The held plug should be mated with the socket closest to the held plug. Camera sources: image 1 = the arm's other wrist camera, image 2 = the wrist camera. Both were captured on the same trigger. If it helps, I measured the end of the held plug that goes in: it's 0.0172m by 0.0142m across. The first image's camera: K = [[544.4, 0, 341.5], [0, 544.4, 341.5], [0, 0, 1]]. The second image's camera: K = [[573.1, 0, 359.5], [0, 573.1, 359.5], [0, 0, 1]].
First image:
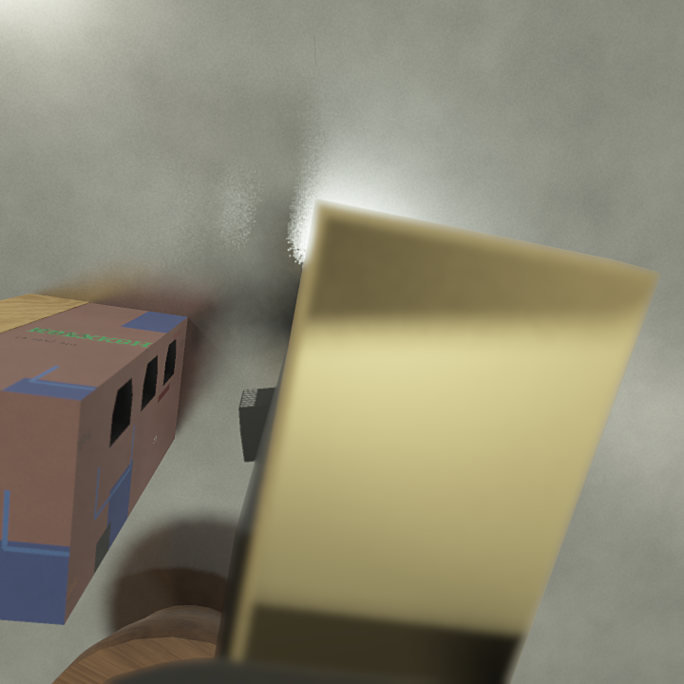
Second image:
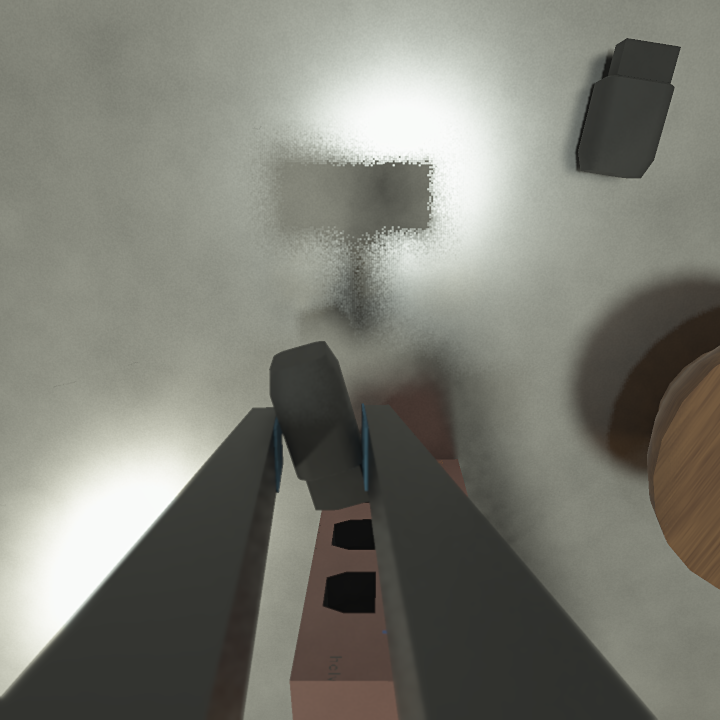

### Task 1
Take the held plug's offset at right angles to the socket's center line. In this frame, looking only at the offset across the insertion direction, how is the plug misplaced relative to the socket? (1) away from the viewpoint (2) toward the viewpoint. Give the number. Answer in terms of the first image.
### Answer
2
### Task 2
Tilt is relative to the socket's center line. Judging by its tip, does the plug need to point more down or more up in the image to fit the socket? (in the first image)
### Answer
up
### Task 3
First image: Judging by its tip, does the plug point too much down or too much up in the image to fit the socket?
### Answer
down
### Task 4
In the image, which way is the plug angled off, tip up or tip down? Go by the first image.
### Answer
Tip down
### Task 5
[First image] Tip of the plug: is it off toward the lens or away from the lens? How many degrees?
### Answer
Away from the lens, 5°
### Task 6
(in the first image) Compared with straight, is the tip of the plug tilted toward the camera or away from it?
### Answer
The tip is tilted 5° away from the camera.
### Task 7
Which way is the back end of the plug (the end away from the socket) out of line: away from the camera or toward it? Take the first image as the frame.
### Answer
Toward it
